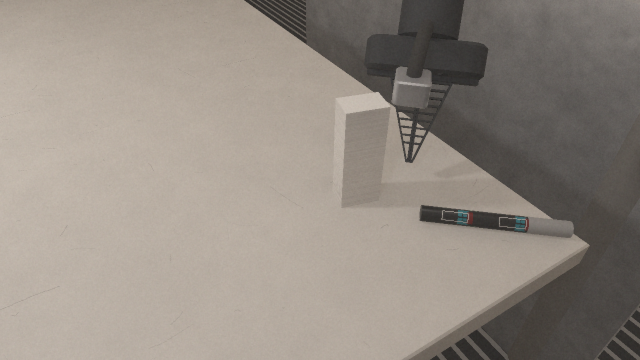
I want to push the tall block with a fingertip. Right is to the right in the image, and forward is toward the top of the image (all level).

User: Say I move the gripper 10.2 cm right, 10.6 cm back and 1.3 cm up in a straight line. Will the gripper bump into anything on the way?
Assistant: No
